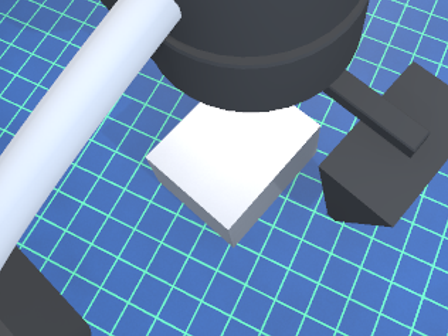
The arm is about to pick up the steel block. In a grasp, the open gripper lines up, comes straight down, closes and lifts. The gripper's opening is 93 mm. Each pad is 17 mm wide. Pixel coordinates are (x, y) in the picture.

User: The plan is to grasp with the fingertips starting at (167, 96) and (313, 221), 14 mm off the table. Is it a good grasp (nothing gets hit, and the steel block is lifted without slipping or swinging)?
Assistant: Yes.
